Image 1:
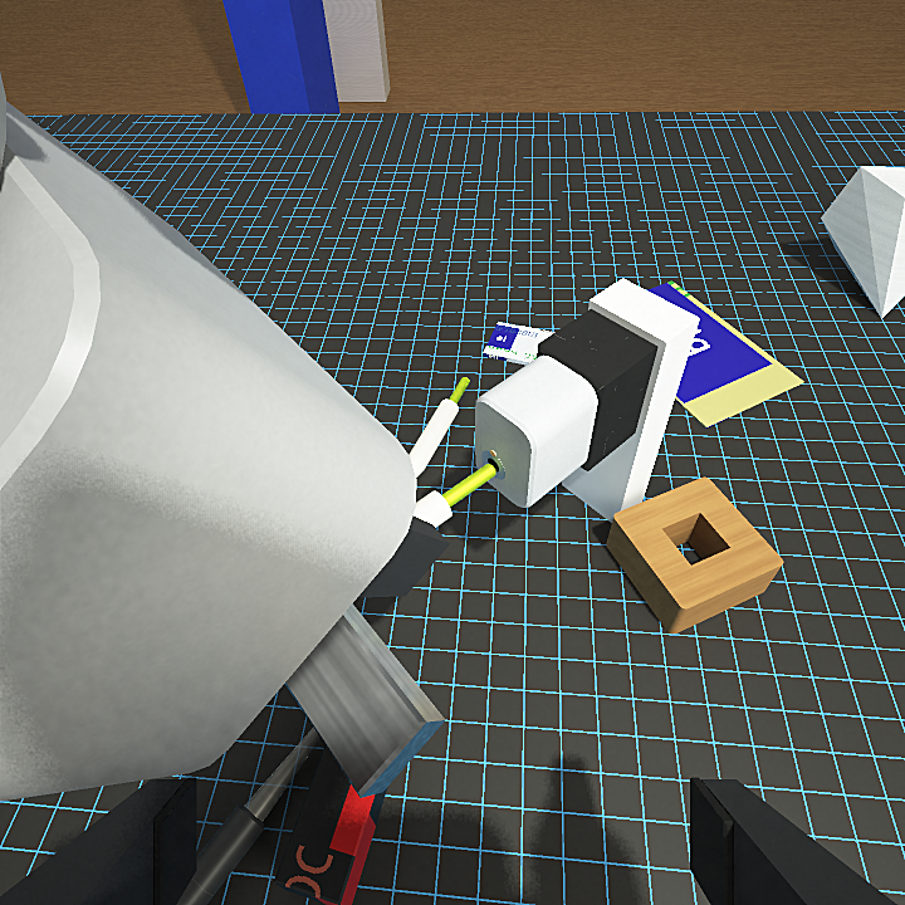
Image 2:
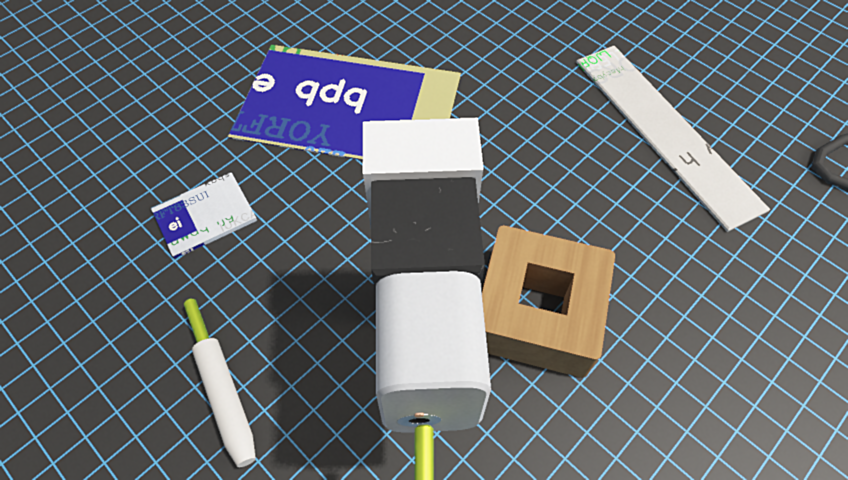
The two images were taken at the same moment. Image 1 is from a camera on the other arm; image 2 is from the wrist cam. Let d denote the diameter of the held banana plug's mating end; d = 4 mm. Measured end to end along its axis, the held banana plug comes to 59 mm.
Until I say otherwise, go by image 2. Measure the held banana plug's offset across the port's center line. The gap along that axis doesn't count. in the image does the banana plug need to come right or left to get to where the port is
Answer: left
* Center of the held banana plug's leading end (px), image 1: x=492, y=468
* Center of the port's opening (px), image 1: x=493, y=464
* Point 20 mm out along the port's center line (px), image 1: x=439, y=505
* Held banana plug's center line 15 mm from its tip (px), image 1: x=450, y=497
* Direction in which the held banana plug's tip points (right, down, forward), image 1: [0.78, -0.51, 0.37]
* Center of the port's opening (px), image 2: x=419, y=420
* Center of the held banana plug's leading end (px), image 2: x=424, y=425
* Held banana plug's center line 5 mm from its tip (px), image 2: x=424, y=450
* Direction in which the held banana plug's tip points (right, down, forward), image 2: [0.00, -0.87, 0.50]
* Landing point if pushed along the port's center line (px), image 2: x=423, y=420
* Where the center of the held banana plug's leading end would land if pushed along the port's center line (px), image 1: x=495, y=466
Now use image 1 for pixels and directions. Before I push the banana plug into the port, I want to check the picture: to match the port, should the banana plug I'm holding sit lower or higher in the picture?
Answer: higher
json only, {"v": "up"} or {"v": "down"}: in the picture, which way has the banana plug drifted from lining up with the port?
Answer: {"v": "down"}
